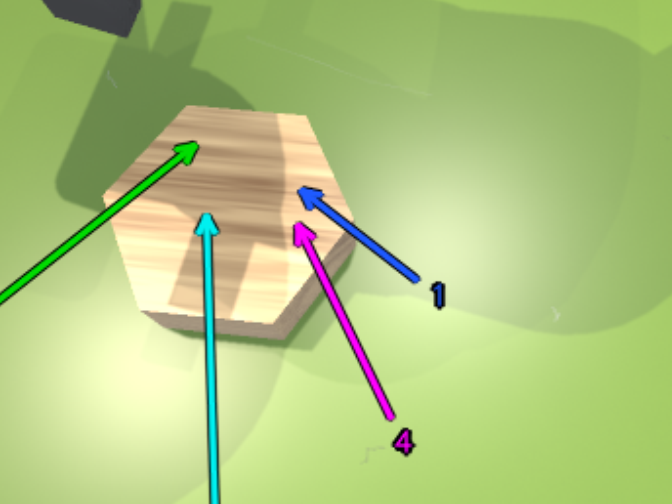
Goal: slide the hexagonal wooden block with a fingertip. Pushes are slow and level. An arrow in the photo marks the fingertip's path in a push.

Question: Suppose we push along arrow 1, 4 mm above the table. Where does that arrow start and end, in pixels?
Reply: From [416, 279] to [302, 191]

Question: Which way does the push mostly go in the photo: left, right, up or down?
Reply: left

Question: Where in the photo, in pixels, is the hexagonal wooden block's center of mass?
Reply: [234, 221]

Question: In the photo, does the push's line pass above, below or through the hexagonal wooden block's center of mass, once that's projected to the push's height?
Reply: Above it

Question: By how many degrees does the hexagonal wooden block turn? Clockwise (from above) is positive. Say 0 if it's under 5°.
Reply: -30
